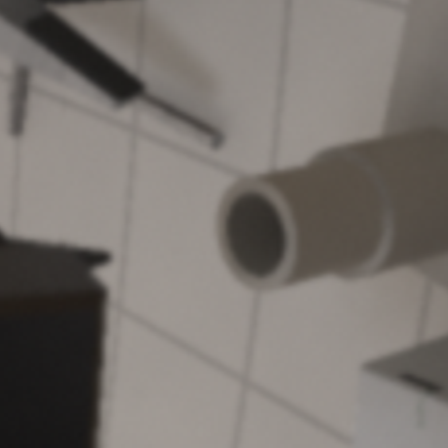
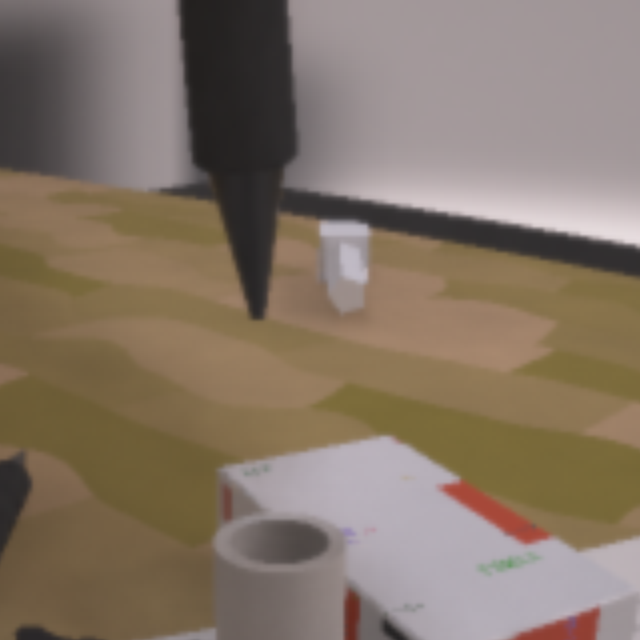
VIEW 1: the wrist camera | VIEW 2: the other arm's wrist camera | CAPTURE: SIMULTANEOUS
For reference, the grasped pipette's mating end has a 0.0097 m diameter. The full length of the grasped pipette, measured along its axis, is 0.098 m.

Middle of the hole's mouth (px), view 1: [255, 234]
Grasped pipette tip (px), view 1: [107, 257]
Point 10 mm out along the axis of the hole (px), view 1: [209, 245]
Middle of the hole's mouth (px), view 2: [280, 541]
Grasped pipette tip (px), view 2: [258, 318]
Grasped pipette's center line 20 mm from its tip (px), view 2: [245, 163]
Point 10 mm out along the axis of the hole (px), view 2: [280, 474]
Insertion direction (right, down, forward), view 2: [-0.01, 0.95, 0.31]
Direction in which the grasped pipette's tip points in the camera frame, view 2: [0.07, 0.93, 0.35]
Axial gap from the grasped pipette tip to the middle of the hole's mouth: 31.5 mm
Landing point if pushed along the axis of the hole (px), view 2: [258, 539]
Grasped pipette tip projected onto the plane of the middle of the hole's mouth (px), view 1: [263, 221]

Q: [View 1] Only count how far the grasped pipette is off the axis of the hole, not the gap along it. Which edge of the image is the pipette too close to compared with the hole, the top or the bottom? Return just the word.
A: top

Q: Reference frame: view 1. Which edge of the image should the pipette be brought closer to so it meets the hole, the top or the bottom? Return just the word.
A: bottom
